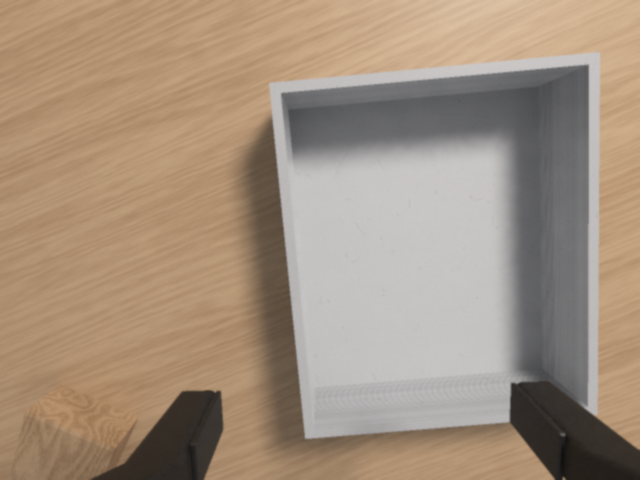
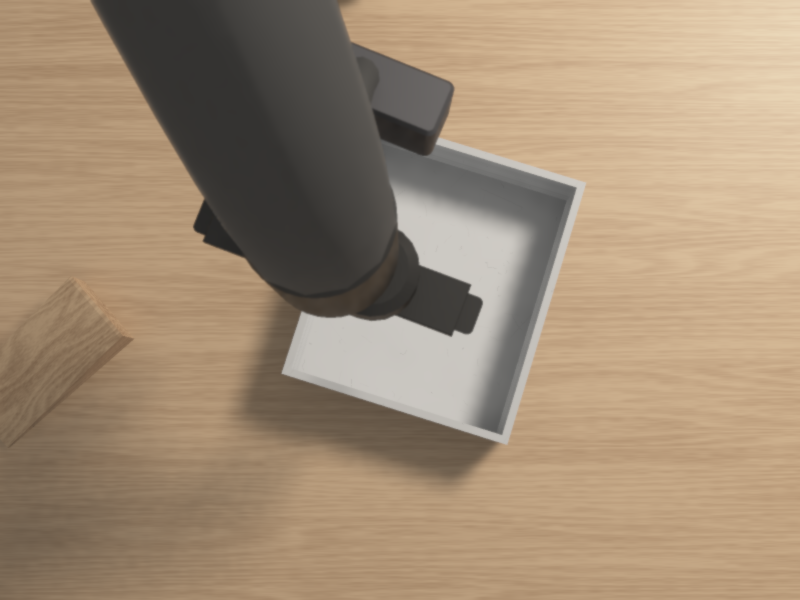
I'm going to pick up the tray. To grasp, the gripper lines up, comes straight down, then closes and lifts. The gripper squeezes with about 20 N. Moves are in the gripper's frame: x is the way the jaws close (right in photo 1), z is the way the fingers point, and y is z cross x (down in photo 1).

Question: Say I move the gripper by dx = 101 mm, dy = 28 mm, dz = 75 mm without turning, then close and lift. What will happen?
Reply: It's held firmly, and lifts cleanly.

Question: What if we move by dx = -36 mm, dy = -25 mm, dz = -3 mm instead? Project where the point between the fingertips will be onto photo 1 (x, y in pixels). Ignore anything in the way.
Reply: [215, 317]

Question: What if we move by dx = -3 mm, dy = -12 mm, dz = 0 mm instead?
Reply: [354, 360]
